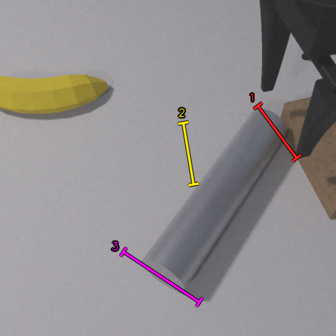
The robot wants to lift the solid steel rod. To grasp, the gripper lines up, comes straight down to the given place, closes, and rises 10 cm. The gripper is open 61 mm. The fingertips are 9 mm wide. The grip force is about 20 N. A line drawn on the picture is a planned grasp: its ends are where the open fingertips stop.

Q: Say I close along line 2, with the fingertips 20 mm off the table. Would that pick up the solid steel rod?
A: No
